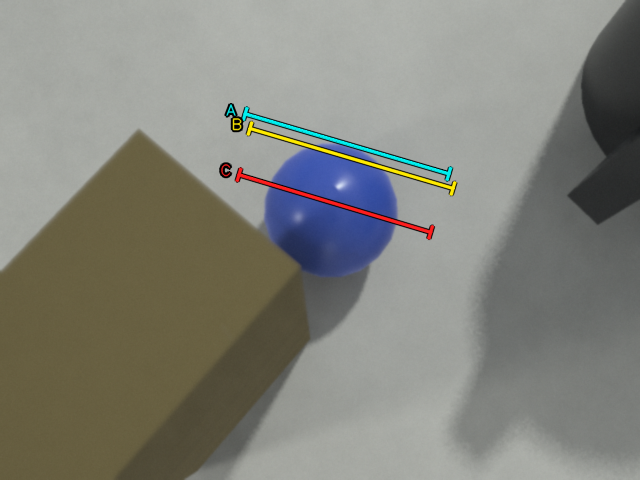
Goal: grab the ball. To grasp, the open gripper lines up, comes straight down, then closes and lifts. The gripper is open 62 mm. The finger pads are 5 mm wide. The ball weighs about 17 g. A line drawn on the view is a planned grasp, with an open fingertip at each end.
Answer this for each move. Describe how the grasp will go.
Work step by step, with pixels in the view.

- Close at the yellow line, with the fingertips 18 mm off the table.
Open fingertips: (250, 128) and (453, 188)
Way in: clear.
The fingers overlap it by 13 mm from their tips.
They only catch its edge, so the first finger pushes it aside.
Answer: A finger catches its edge, and pushes it aside.
